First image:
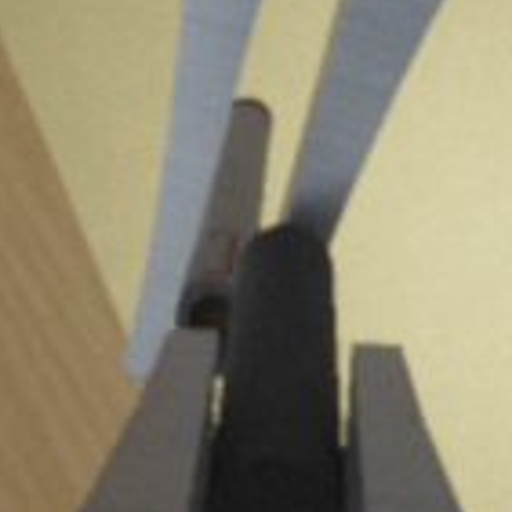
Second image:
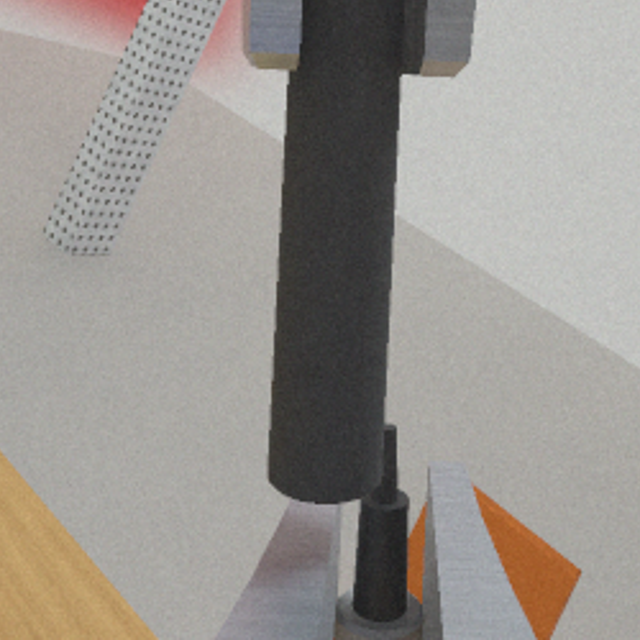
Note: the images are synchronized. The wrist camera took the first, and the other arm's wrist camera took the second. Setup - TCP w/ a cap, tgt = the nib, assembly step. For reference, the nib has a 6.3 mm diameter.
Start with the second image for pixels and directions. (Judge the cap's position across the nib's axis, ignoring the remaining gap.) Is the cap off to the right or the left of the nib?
It's off to the left.
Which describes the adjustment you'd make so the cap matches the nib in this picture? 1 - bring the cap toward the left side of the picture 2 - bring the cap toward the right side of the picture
2
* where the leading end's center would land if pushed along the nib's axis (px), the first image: (286, 265)
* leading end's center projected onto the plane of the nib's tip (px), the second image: (323, 493)
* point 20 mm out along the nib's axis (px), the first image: (181, 483)
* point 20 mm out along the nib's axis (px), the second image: (396, 253)
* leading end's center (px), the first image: (286, 270)
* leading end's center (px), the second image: (324, 477)
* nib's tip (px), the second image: (388, 426)
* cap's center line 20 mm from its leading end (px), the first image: (283, 346)
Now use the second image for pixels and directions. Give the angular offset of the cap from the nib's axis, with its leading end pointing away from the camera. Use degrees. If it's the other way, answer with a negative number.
0
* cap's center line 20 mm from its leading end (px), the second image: (334, 271)
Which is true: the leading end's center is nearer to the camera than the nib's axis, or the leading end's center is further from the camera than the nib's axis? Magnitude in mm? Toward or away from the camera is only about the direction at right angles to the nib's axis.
16.5 mm nearer
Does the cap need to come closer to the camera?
No.
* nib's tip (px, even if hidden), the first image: (198, 390)
